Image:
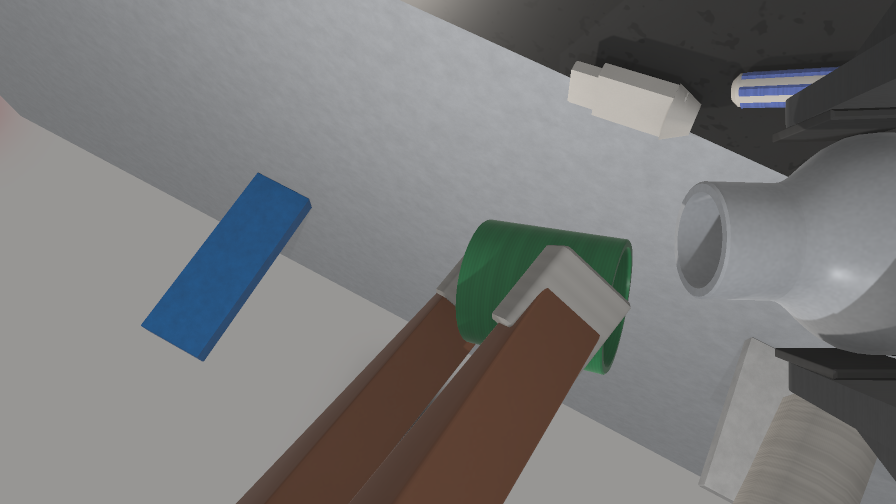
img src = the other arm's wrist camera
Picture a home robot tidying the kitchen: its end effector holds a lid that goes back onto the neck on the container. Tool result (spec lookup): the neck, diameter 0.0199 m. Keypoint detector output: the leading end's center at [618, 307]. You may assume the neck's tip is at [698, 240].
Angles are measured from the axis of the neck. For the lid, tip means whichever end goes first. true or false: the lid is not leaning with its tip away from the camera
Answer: true
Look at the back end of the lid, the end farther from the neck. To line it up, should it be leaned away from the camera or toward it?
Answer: Toward it
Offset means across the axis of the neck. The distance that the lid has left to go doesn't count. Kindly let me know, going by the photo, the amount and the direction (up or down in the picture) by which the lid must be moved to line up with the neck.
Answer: Up, 11.8 mm
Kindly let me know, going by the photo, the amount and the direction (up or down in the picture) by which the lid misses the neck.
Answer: Down, 11.8 mm
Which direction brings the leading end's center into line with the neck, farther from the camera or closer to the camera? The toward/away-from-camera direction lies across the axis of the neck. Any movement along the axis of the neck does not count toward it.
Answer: Closer
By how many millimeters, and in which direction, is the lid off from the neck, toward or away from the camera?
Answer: 4.6 mm away from the camera
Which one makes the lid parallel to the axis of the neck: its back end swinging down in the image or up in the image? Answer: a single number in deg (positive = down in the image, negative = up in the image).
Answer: 9
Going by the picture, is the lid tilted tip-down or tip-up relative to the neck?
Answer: tip-down
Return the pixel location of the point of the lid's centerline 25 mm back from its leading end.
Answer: [486, 281]
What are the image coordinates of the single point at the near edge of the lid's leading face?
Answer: [607, 305]
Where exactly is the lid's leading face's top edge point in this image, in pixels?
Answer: [629, 239]
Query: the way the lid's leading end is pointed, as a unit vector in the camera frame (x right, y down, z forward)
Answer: [0.90, 0.16, -0.41]
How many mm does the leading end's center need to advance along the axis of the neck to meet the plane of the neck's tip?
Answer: 12.0 mm
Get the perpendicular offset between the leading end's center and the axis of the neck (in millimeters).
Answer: 12.7 mm
